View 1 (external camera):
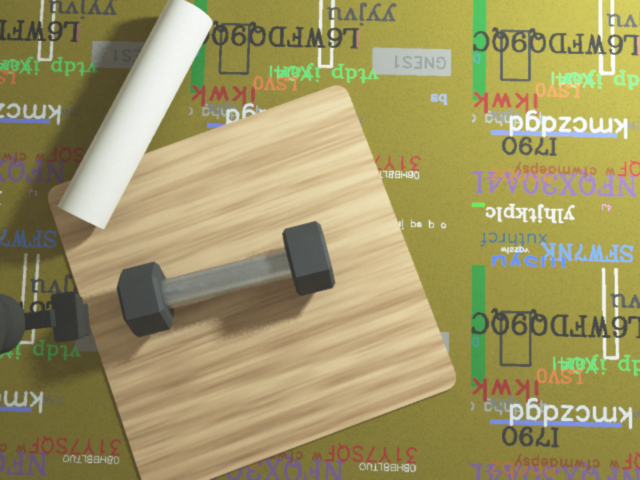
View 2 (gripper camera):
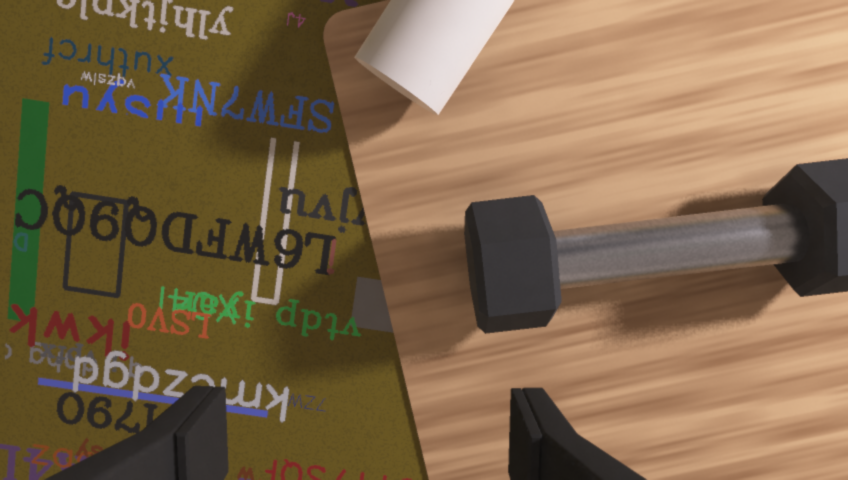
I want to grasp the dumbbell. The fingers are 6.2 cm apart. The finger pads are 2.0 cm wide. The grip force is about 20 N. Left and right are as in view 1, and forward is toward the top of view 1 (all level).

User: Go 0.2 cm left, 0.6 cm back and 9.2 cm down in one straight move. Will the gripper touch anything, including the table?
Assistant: No.
